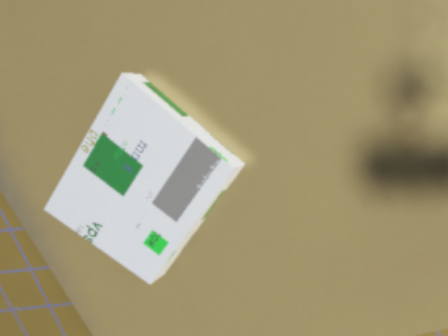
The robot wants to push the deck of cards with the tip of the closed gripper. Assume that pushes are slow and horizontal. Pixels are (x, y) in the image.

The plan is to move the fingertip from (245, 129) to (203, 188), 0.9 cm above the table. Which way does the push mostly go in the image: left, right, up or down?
down

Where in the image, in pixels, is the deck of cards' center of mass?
(145, 186)

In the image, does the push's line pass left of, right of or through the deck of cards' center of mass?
Right of it

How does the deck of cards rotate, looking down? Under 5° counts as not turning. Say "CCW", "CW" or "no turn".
CW
